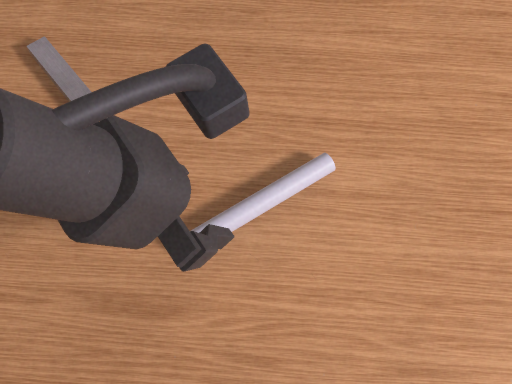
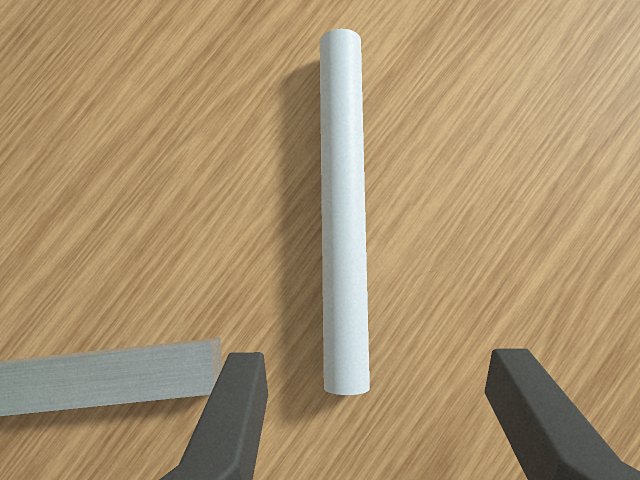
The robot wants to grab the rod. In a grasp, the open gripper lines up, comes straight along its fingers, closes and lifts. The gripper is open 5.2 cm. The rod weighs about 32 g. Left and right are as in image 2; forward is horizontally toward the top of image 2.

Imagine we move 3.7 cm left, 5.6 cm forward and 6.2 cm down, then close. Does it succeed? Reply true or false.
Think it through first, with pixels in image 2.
Open fingertips: (205, 201) and (329, 197)
Their height above the table: 0.7 cm
Way in: a finger hits the rod at (344, 226).
Answer: false

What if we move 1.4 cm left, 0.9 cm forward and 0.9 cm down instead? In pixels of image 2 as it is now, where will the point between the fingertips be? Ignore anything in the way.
(316, 331)

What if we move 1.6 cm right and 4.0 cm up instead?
(537, 448)

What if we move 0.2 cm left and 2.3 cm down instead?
(360, 355)

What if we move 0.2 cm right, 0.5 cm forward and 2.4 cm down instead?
(373, 338)

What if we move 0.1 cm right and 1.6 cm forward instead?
(380, 305)

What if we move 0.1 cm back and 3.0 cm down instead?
(364, 354)

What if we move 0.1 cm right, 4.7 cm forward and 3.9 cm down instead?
(365, 207)
